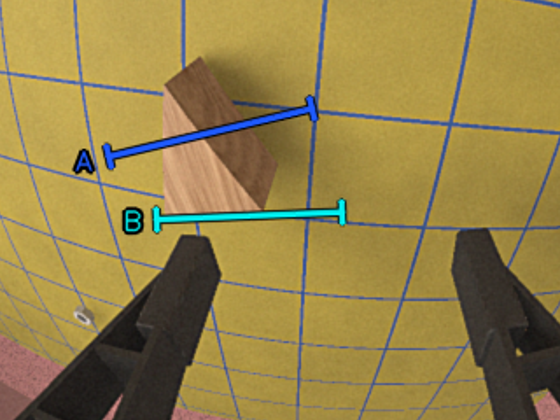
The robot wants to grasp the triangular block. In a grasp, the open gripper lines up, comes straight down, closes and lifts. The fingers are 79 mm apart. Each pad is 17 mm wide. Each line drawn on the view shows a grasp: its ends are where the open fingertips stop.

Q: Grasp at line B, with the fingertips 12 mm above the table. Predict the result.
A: The fingers miss it, and close on air.
